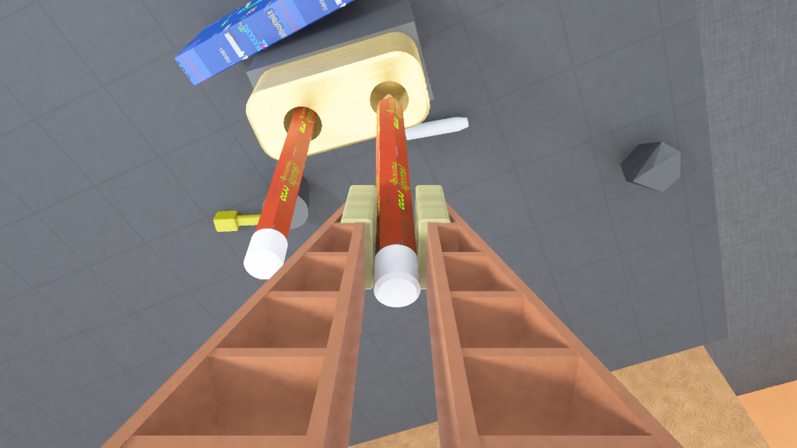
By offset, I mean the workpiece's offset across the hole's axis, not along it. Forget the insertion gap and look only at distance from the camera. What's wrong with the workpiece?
Too close to the camera.
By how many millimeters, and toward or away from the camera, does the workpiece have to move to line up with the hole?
2.7 mm away from the camera.
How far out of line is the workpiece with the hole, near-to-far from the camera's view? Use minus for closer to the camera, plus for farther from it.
-2.7 mm
